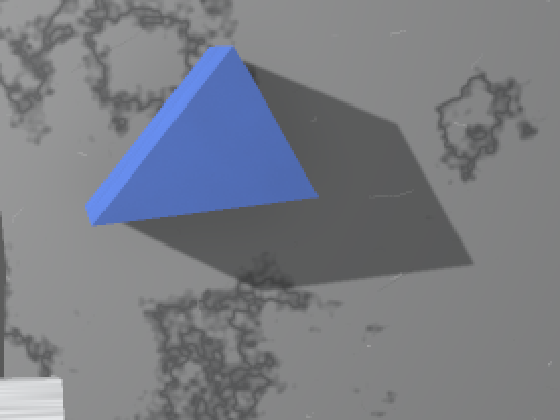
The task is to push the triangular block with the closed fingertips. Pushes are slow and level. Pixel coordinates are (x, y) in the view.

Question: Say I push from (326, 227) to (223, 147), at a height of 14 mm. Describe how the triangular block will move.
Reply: It slides, and turns counterclockwise by about 25° (seen from above).
